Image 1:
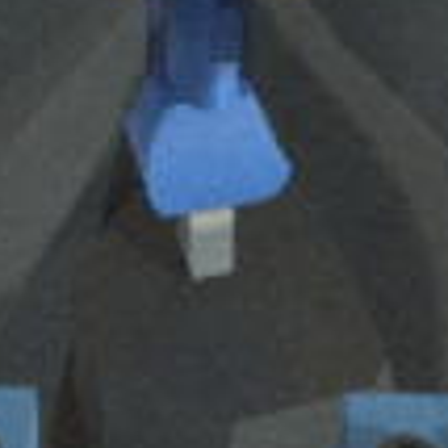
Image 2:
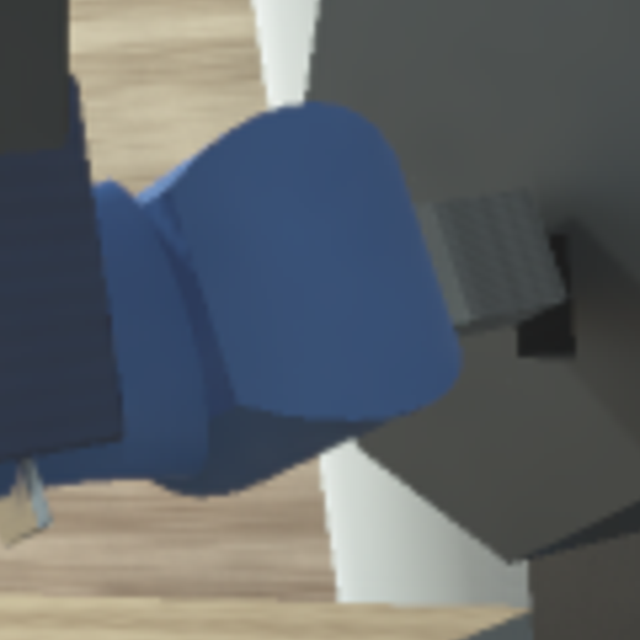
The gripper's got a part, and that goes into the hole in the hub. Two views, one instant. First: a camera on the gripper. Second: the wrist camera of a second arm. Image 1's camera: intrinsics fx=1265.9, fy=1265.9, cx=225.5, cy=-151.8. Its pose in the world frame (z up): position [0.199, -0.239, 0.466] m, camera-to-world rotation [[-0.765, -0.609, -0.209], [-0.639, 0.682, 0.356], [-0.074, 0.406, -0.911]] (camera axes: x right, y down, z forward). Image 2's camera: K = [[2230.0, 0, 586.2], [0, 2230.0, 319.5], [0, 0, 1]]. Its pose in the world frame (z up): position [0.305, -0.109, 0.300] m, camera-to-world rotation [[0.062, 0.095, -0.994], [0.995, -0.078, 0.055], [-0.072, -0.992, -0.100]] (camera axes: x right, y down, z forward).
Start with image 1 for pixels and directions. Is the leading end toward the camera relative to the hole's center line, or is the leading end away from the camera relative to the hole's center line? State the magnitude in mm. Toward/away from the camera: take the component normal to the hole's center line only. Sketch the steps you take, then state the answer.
Image 1: leading end at (205, 258), hole at (205, 250)
Image 2: leading end at (524, 256), hole at (542, 297)
Let g be the gap along the axis, d the offset away from image 1's camera, and s the offset to the right in image 1
s ≈ -0.1 mm
In image 1 it looks -1.4 mm out along the axis: 0.75 g + 0.67 d = -1.4
In image 2 it looks -3.8 mm across the axis (down is positive): 1.0 d - 0.04 s = -3.8
Solving: g = 1.5 mm, d = -3.8 mm
Answer: 3.8 mm toward

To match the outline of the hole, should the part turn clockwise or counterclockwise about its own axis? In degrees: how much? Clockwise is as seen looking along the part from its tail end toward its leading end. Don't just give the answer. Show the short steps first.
Across its leading end, its midline runs from (186, 261) to (223, 254)
Matched to the hole, that would run from (186, 257) to (224, 259)
So it's rolled about 19° counterclockwise
Answer: 19° clockwise

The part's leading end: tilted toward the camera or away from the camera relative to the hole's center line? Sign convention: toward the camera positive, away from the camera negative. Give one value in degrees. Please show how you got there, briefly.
If it were straight, the part would be seen about 48° from end-on
It's seen about 50° from end-on
Its tail end leans 50 - 48 = 2° away from the camera, so its leading end points toward the camera
Answer: 2
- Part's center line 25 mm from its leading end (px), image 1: (203, 143)
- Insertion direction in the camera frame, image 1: [-0.03, 0.91, 0.41]
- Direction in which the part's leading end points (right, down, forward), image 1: [0.01, 0.93, 0.37]
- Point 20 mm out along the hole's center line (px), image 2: (360, 325)
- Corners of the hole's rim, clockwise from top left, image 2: (508, 235), (567, 235), (576, 361), (518, 357)
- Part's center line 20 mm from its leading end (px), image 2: (346, 290)
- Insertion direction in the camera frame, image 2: [0.74, -0.12, 0.66]
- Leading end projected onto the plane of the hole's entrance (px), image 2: (537, 255)
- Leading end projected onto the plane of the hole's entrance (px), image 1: (204, 264)

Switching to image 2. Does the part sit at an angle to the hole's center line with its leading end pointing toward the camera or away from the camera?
Away
